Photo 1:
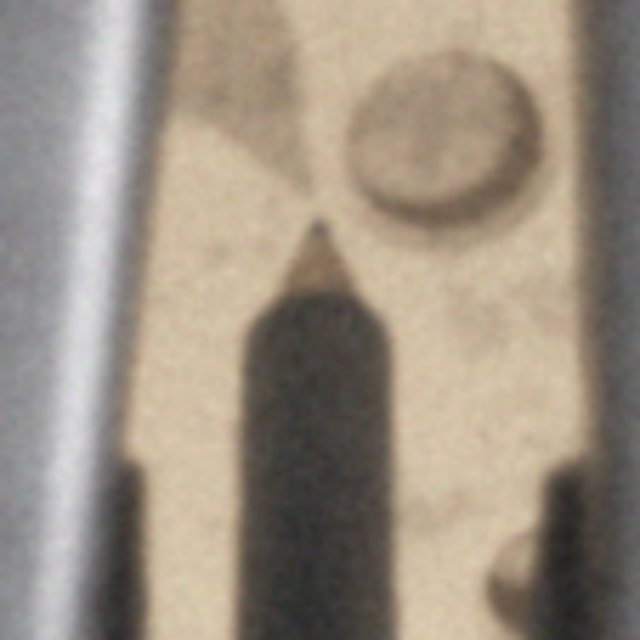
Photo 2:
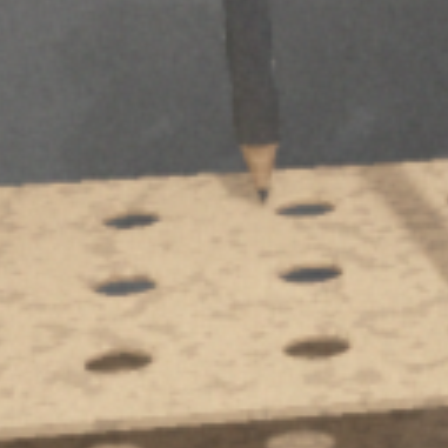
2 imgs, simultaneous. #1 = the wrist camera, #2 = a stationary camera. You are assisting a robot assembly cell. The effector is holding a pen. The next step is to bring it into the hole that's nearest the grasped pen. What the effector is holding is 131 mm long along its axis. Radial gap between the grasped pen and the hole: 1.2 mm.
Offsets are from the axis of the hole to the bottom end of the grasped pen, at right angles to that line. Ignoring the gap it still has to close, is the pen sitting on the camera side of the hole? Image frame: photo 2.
Yes
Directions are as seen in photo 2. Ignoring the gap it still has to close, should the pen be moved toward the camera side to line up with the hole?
No
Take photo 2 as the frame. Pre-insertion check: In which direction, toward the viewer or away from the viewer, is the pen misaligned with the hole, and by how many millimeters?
Toward the viewer, 1 mm
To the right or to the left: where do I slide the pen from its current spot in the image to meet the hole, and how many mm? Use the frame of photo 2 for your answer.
To the right, 6 mm
